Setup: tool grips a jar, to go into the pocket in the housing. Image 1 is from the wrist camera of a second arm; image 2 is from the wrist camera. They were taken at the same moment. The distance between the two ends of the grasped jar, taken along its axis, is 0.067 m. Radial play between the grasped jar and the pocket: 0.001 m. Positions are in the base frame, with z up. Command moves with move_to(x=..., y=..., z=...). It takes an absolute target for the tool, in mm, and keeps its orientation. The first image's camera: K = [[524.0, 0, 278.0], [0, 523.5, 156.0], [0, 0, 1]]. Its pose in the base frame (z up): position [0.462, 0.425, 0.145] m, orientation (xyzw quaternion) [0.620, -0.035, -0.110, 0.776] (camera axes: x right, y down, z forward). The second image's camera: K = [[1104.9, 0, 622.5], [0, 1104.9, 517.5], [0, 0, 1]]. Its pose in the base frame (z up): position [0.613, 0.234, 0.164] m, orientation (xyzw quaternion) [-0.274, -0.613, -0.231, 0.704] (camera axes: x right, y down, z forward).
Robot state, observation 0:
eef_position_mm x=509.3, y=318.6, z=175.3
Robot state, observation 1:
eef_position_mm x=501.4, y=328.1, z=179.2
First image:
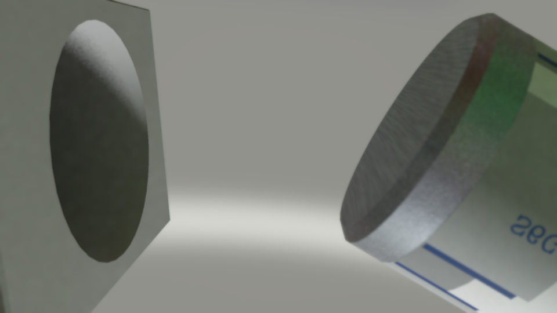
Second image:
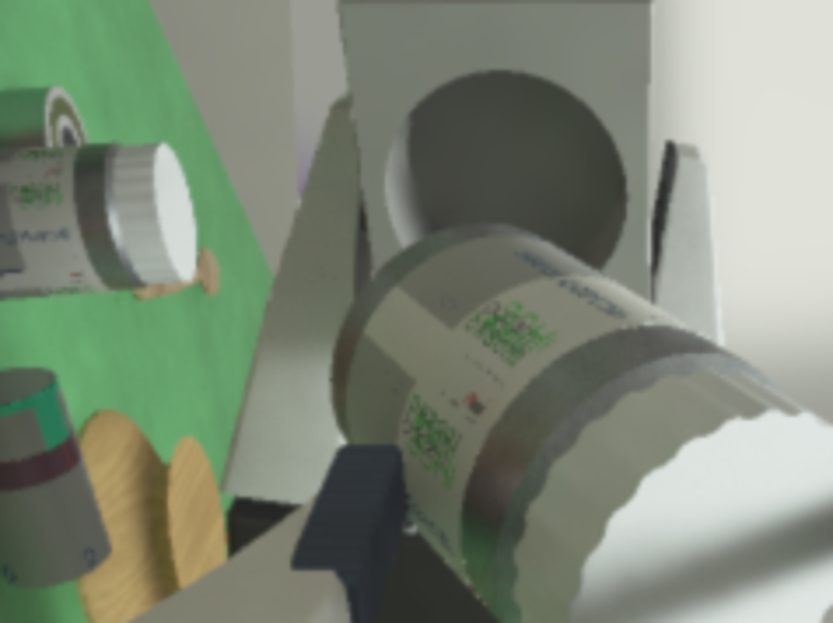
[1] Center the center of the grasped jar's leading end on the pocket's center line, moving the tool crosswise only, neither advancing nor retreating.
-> move_to(x=500.5, y=319.7, z=181.8)
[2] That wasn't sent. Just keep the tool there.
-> move_to(x=501.4, y=328.1, z=179.2)
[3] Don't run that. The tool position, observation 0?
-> x=509.3, y=318.6, z=175.3
